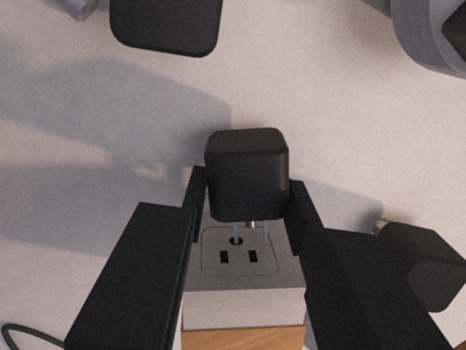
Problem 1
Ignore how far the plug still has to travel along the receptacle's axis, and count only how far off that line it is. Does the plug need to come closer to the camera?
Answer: Yes.
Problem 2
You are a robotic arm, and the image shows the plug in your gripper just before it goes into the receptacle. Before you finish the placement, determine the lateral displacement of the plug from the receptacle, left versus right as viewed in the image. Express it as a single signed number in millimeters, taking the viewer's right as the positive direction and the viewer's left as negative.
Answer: +6 mm
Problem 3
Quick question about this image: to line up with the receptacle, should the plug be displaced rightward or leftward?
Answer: It should be displaced leftward.
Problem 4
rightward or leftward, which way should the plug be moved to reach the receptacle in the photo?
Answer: leftward
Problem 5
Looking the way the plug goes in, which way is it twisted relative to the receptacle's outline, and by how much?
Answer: Clockwise, 5.9°
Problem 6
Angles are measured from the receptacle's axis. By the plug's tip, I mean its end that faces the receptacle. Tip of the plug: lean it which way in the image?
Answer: Left
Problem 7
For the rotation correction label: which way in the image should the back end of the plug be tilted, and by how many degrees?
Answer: Right, 6.3°
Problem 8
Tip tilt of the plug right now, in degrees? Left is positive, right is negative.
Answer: -6.3°
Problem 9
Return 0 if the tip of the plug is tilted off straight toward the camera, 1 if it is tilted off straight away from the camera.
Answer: 0
